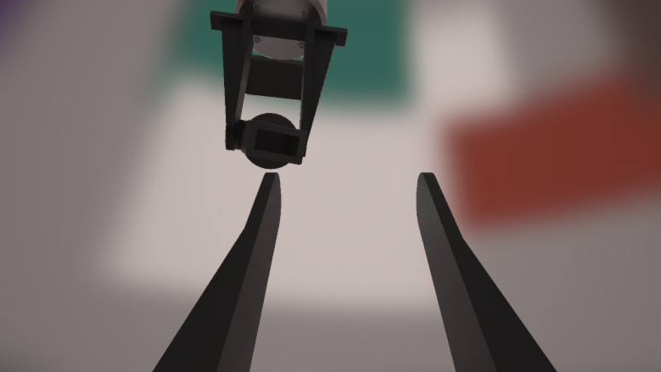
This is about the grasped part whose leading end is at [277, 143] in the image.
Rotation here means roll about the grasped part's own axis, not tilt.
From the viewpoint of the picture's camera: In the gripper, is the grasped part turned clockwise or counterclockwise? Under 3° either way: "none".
clockwise

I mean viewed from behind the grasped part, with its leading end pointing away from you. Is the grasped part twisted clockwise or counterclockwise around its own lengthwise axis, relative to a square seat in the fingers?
counterclockwise
